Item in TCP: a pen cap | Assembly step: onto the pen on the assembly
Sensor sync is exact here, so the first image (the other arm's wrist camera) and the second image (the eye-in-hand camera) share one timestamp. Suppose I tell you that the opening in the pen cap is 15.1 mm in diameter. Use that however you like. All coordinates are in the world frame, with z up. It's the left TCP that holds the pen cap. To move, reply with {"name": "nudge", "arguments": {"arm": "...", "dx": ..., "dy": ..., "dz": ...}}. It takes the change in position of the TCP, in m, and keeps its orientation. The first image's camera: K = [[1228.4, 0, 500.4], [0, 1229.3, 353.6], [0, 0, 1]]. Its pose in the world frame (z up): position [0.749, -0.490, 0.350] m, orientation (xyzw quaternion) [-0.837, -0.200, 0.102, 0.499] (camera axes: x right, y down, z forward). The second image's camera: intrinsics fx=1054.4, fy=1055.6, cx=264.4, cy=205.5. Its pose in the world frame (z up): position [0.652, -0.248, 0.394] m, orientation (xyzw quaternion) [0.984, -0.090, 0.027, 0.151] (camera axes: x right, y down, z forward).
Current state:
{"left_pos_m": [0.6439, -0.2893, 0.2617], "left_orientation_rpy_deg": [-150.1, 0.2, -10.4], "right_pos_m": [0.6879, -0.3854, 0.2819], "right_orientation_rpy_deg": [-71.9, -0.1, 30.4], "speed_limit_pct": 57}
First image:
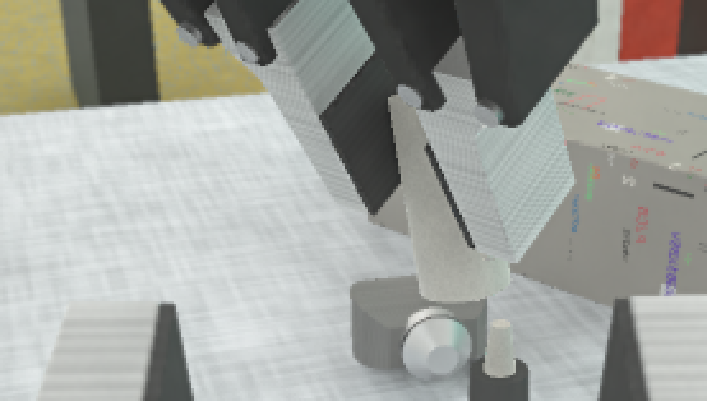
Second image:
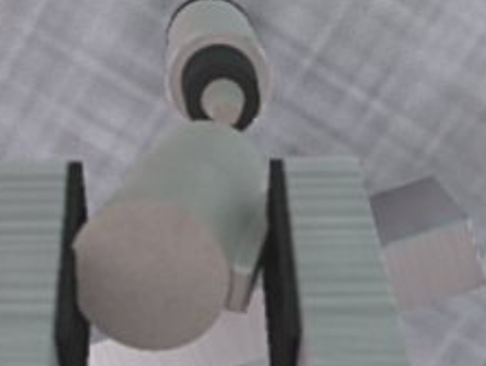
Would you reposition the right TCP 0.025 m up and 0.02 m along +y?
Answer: {"name": "nudge", "arguments": {"arm": "right", "dx": 0.0000, "dy": 0.0200, "dz": 0.0250}}
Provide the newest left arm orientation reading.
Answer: [-150.1, 0.2, -10.4]
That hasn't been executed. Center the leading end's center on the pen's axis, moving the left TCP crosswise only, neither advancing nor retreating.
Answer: {"name": "nudge", "arguments": {"arm": "left", "dx": 0.0048, "dy": 0.0072, "dz": 0.0000}}
